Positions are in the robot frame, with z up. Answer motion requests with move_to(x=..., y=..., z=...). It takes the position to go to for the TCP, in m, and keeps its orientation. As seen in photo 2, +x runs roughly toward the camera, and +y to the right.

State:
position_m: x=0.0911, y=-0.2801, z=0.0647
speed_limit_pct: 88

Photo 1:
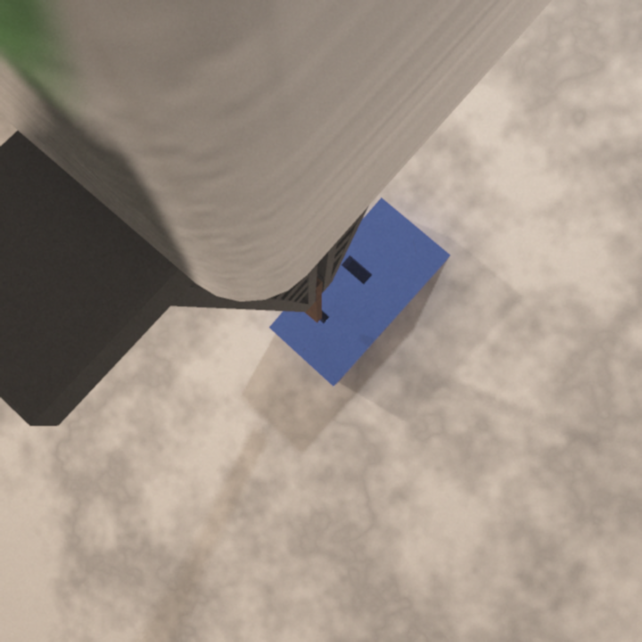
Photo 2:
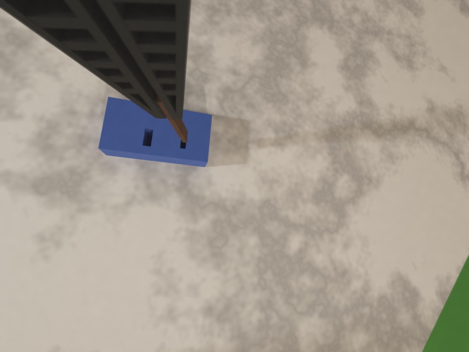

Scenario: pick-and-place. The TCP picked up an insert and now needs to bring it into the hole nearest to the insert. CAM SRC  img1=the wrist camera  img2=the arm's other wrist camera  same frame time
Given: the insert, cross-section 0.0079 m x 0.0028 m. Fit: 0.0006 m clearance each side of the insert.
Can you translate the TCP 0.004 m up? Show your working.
Now at x=0.0911, y=-0.2801, z=0.0647
Move by x=0.0000, y=0.0000, z=0.0040
x: 0.0911 + 0.0000 = 0.0911
y: -0.2801 + 0.0000 = -0.2801
z: 0.0647 + 0.0040 = 0.0687
Answer: move_to(x=0.0911, y=-0.2801, z=0.0687)

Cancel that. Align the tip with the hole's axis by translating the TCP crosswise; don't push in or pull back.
move_to(x=0.0910, y=-0.2810, z=0.0647)
